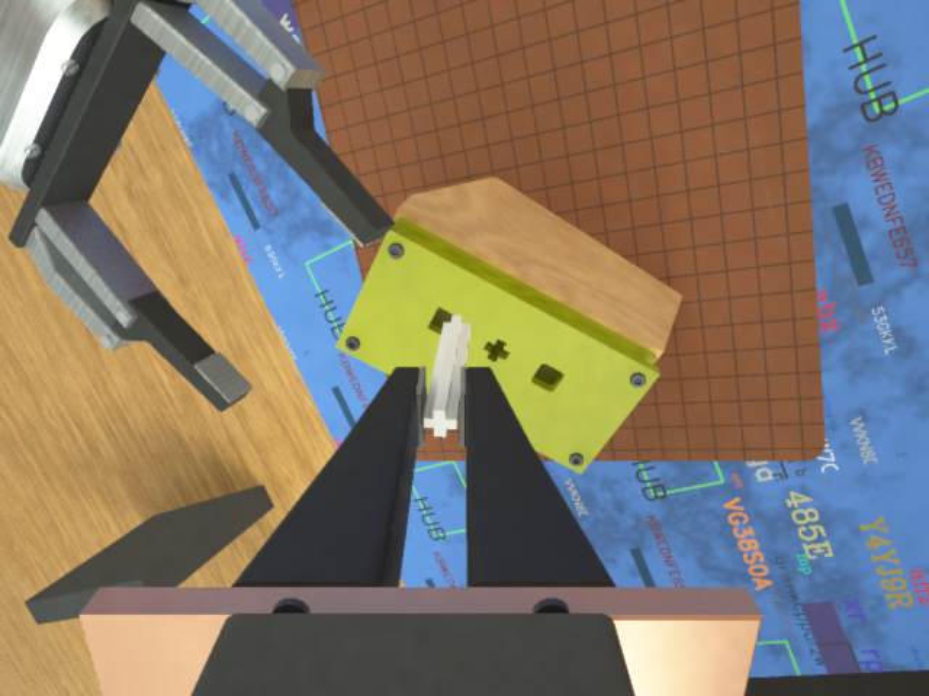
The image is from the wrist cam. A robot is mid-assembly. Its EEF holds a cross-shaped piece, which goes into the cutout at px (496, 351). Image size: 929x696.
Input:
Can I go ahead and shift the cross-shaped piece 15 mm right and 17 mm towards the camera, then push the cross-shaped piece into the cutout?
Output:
Not yet. That move goes the wrong way. Tilt the cross-shaped piece's back end 6° left and 4° towards the camera, pivoting on its tip. Turn it 26° clockwise, as seen from its back end. Move the cross-shaped piece 15 mm right and 17 mm away from the camera. Then slide it straight in.
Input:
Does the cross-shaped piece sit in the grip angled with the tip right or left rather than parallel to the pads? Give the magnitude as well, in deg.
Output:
5° right
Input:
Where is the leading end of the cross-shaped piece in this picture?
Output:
(457, 327)
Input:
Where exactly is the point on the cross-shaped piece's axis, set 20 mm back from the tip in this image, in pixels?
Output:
(450, 362)
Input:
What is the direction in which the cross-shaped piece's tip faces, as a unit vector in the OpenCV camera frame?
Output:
[0.08, -0.54, 0.84]
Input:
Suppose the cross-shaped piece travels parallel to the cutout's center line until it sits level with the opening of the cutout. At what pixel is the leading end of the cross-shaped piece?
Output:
(469, 297)
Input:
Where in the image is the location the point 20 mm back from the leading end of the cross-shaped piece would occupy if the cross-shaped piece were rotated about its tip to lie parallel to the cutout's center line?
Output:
(445, 356)
